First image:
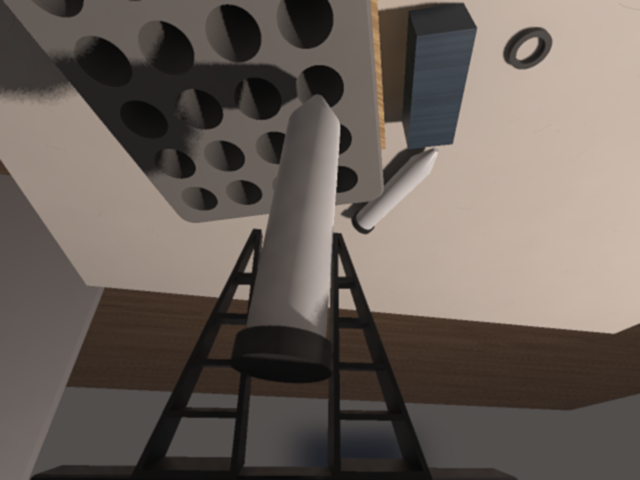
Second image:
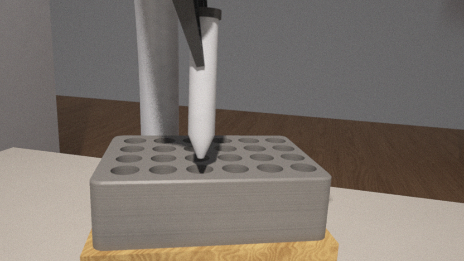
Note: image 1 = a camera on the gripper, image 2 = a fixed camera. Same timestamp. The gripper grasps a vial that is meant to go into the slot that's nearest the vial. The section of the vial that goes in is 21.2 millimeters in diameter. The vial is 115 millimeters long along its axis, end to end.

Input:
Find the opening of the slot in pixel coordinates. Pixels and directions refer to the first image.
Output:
[319, 88]
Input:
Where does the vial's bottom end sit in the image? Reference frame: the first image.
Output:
[317, 100]
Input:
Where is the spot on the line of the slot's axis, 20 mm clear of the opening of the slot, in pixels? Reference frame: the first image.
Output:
[319, 115]
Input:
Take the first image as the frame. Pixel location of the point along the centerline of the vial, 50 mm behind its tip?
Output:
[306, 183]
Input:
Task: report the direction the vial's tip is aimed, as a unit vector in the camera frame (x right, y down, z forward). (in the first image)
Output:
[0.08, -0.81, 0.58]
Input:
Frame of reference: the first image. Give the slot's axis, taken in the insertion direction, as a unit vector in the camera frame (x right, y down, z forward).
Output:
[0.00, -0.81, 0.58]
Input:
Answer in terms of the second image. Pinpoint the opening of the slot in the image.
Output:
[199, 169]
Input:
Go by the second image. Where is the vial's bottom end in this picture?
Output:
[200, 157]
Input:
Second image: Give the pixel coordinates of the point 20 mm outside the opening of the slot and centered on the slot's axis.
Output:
[200, 145]
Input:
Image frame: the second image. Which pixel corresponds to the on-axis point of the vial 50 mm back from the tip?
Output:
[202, 95]
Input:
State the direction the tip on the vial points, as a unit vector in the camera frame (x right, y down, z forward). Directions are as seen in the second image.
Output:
[-0.04, 0.99, 0.16]
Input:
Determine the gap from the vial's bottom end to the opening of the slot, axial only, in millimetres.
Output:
9 mm
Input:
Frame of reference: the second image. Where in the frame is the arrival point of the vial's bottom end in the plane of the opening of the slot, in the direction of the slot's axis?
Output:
[200, 168]
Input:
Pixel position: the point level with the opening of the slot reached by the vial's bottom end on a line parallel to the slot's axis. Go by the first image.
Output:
[317, 87]
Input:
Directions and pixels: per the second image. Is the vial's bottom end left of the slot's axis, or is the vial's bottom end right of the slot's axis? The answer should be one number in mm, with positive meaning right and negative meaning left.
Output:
1
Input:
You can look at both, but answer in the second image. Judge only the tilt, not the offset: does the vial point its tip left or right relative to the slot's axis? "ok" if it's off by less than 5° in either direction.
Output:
ok
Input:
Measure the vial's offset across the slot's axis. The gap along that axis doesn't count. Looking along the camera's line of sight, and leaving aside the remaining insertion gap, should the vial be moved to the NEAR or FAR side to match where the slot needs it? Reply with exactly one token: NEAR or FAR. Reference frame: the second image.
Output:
NEAR
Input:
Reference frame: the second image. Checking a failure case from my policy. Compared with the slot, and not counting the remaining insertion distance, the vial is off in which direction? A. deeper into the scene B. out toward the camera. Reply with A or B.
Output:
A
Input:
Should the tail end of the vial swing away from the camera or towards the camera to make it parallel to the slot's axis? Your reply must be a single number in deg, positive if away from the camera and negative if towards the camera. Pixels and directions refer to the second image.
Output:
-4
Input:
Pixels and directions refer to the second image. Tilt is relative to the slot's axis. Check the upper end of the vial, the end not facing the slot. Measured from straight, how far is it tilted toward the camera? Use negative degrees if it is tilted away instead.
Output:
-4°
